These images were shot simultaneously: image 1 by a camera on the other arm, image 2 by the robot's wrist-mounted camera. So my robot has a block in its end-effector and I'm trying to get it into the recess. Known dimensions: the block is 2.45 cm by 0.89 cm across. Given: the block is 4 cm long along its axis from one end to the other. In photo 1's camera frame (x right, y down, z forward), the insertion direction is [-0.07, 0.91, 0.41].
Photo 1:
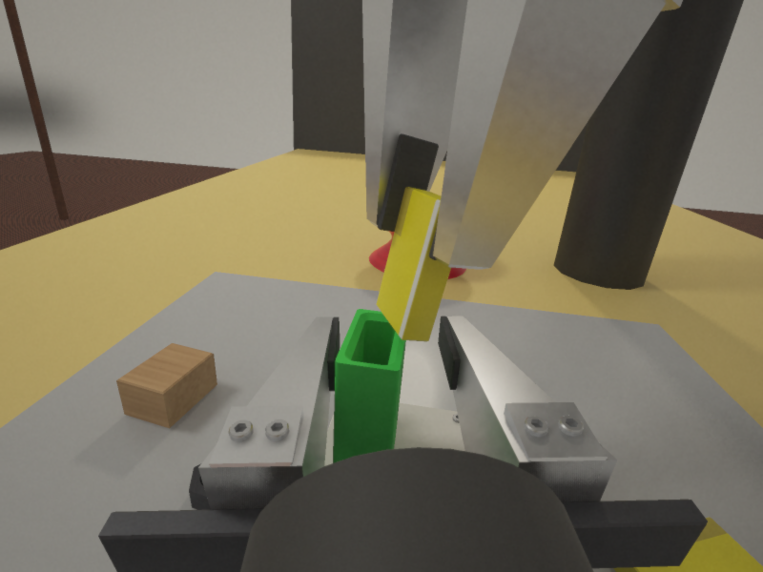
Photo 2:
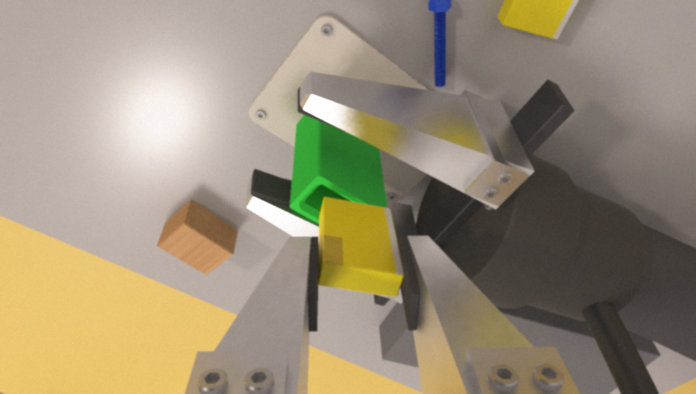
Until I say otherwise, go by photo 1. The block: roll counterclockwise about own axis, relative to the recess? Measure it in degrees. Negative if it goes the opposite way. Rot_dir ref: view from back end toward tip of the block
26
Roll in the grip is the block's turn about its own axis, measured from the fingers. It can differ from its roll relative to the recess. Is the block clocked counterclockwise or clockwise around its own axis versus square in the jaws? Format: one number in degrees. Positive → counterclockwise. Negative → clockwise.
-12
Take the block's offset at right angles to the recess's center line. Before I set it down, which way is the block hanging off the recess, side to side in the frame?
Right
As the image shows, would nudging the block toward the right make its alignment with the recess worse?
Yes
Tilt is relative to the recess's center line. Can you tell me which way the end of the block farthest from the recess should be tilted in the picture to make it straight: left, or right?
Left
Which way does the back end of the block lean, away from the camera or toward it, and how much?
Away from the camera, 6 degrees.
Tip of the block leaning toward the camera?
Yes
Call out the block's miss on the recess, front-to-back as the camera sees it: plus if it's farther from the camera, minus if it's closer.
-1.3 mm
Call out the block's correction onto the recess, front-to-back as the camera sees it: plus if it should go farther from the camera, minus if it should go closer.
+1.3 mm
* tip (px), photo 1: [400, 322]
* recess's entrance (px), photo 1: [375, 335]
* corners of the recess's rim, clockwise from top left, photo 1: [366, 314], [397, 318], [387, 361], [350, 356]
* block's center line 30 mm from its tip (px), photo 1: [426, 229]
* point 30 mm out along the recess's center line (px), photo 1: [382, 247]
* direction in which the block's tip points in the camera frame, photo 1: [-0.23, 0.92, 0.31]
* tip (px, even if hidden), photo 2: [354, 212]
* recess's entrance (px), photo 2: [340, 212]
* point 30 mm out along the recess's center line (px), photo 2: [342, 271]
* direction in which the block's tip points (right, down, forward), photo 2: [-0.03, -0.47, 0.88]
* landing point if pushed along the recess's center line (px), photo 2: [354, 201]
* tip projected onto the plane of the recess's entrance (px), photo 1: [398, 340]
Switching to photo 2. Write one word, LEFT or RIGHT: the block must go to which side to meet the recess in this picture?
LEFT
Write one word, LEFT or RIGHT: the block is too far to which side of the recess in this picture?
RIGHT
